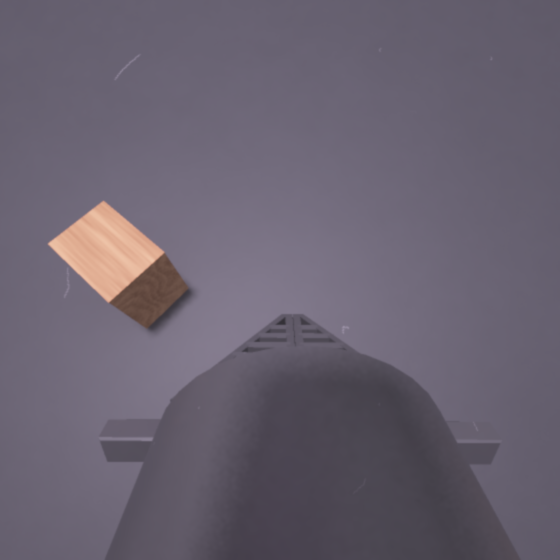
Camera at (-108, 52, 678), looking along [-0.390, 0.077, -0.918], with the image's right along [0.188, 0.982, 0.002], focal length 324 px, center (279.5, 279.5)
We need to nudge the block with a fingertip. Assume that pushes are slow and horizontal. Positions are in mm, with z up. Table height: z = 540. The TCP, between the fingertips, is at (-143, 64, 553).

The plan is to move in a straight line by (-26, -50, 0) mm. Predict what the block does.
It slides along with almost no turn.

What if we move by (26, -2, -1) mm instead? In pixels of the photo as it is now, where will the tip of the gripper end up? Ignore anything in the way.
(300, 390)

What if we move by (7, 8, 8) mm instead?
(317, 329)

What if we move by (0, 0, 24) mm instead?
(295, 299)
